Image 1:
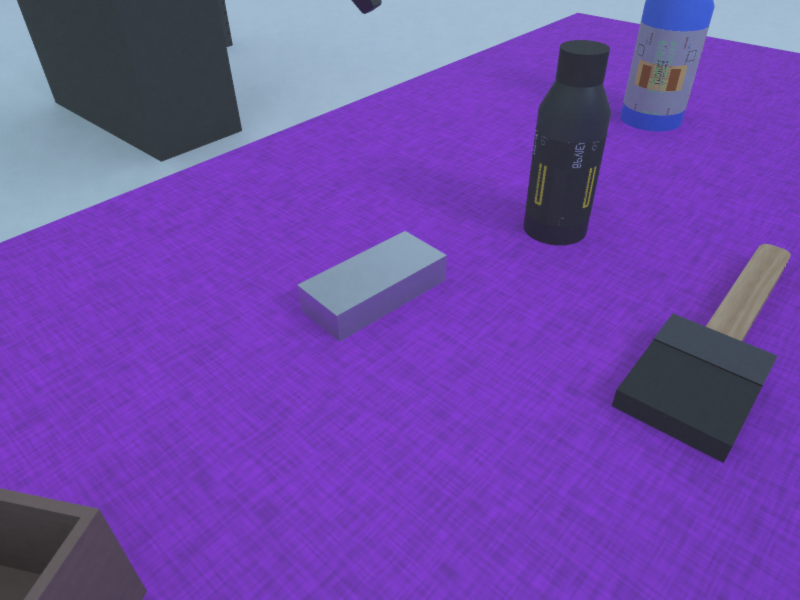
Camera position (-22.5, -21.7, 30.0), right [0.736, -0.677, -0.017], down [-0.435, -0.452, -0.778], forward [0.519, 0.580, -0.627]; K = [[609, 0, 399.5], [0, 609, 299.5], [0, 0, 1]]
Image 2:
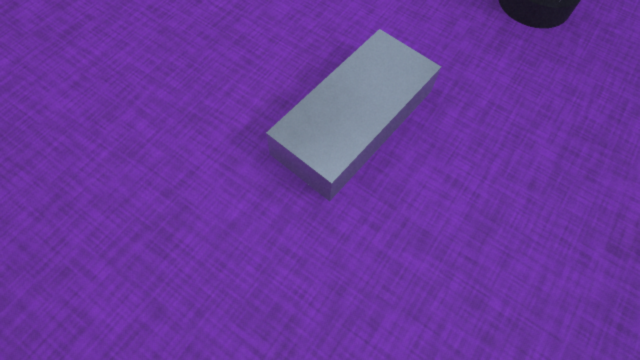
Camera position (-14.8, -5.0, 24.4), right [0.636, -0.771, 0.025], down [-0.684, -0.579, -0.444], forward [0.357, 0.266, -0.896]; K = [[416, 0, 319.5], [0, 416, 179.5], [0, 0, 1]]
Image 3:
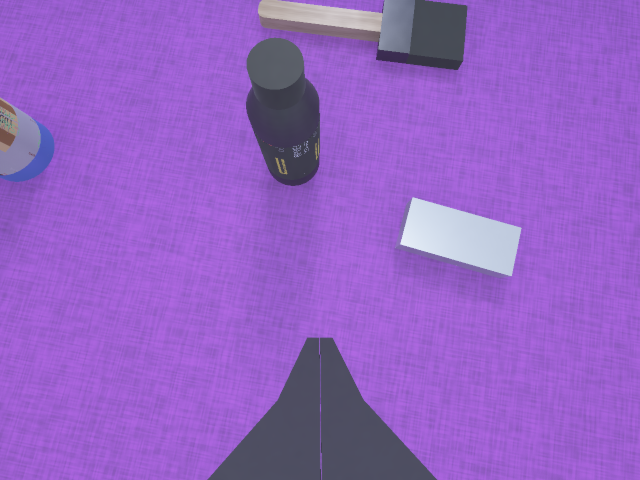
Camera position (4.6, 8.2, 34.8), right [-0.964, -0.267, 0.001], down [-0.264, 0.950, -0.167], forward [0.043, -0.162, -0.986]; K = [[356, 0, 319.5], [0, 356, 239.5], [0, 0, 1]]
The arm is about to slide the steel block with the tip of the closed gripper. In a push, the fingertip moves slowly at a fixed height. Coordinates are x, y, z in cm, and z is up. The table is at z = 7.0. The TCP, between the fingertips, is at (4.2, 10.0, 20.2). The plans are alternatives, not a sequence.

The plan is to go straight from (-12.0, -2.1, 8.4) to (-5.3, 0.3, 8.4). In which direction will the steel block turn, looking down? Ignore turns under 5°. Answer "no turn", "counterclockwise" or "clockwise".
no turn

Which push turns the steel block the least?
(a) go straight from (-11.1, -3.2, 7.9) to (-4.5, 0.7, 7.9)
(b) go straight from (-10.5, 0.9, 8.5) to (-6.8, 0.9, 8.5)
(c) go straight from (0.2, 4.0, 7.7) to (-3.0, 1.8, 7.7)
(b)

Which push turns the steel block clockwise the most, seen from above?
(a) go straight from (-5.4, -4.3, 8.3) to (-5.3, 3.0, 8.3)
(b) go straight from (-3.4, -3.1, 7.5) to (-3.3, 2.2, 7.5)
(a)

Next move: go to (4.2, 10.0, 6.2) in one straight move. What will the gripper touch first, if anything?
The table

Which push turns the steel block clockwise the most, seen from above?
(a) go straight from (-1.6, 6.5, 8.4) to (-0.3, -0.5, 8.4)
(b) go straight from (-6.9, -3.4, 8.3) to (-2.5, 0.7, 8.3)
(a)

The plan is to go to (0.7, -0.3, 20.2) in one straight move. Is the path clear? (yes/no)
yes
